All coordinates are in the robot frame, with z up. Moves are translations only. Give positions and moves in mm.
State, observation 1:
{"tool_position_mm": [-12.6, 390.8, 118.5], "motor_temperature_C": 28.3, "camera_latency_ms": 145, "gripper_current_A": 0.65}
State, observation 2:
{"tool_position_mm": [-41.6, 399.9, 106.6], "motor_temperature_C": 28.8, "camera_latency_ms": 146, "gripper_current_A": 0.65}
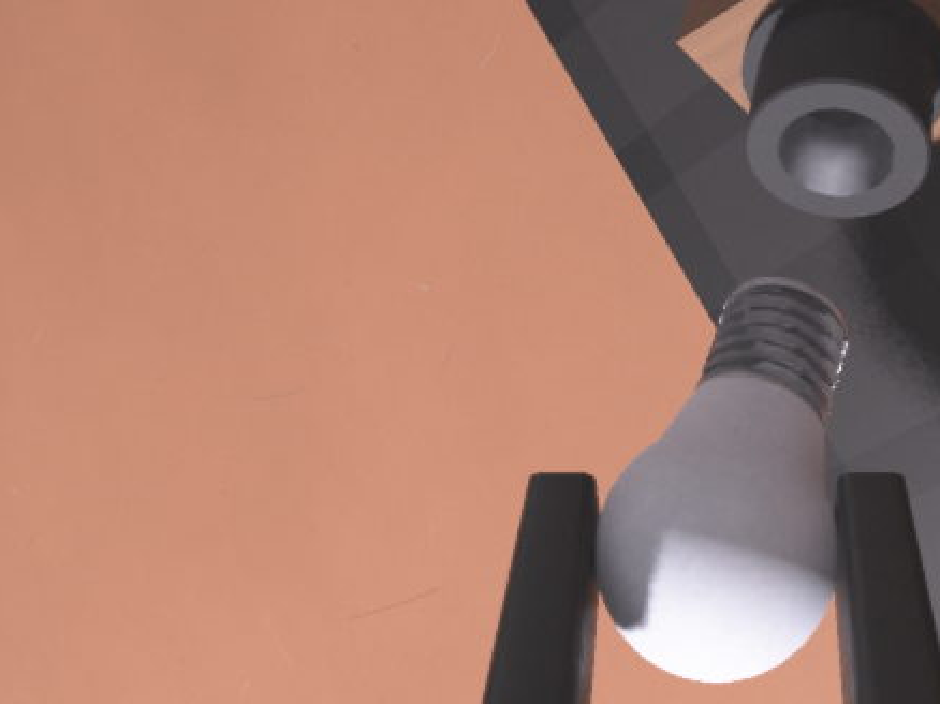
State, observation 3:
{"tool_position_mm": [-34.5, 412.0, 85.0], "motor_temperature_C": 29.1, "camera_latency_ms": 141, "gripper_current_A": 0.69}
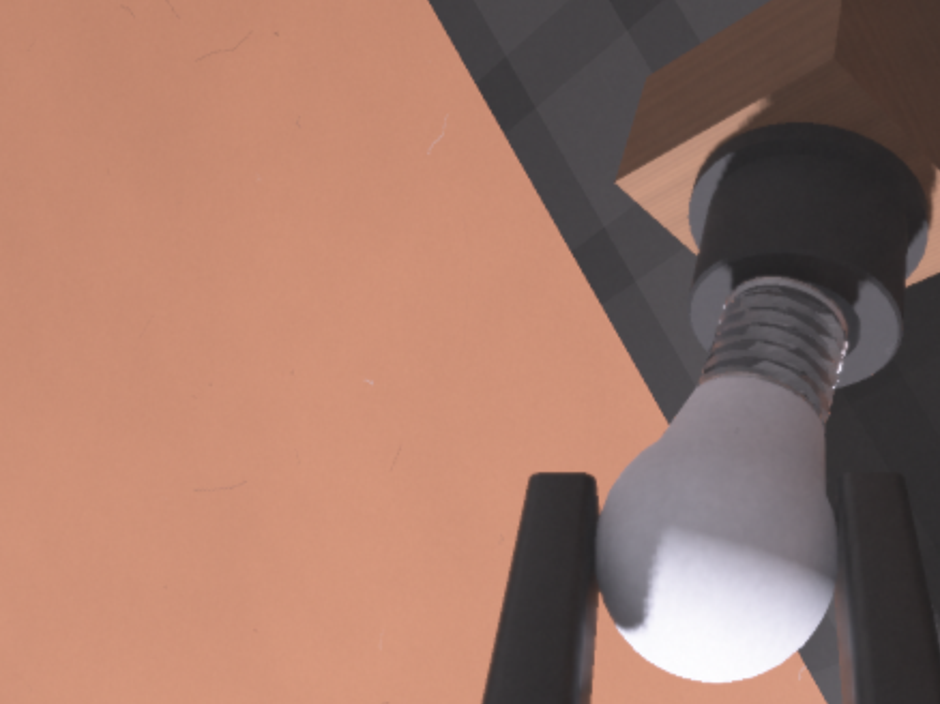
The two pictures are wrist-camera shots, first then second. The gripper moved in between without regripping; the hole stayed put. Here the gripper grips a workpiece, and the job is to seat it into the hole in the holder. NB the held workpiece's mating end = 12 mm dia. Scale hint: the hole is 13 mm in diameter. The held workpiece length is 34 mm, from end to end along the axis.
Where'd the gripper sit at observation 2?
[-41.6, 399.9, 106.6]
